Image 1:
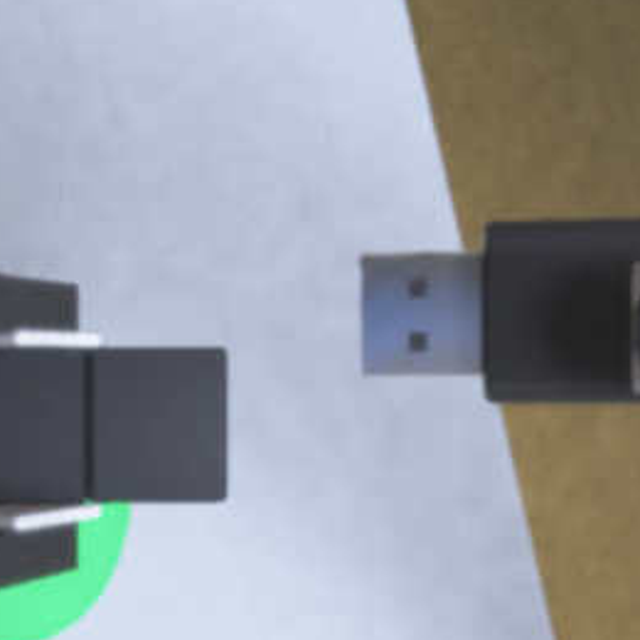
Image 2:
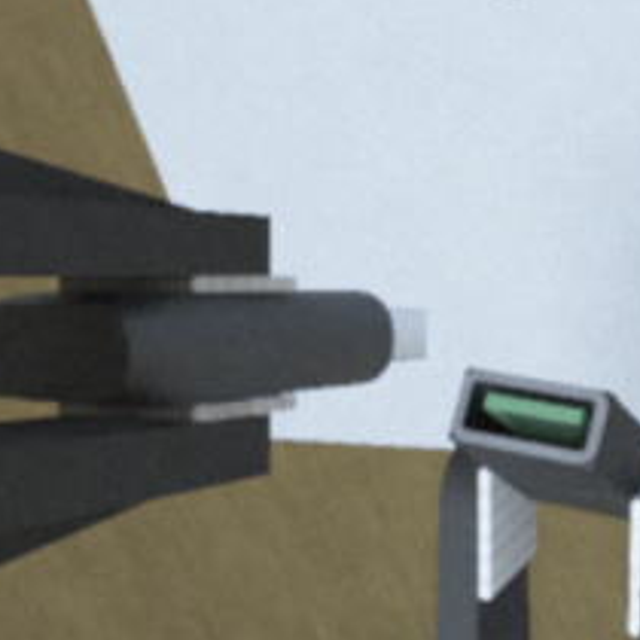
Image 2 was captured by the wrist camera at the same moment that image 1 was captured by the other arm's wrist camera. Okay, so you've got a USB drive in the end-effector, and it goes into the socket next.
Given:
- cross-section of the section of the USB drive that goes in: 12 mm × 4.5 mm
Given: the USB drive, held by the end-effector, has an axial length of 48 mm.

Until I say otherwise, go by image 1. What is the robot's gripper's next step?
Swing the USB drive's rear end 20° away from the camera, pivoting on its tip. Twist it 8° clockwise, as seen from its rear end. Shift the USB drive 10.9 mm down in the image and 1.6 mm toward the camera. Then slide it straight in.
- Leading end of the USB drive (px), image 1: [360, 313]
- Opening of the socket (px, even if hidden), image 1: [219, 423]
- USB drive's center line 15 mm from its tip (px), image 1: [515, 312]
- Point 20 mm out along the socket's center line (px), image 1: [416, 422]
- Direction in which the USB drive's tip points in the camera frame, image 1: [-0.98, 0.00, 0.22]
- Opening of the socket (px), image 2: [528, 415]
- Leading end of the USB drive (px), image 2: [367, 332]
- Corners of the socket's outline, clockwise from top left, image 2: [473, 379], [598, 401], [584, 453], [460, 429]
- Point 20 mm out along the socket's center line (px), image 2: [451, 349]
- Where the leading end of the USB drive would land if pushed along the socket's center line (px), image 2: [427, 380]
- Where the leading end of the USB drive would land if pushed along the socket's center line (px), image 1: [216, 313]

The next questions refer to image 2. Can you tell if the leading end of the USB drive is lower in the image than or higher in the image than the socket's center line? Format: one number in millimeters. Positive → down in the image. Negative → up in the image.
-5.0

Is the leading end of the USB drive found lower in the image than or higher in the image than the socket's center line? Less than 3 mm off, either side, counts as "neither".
Higher
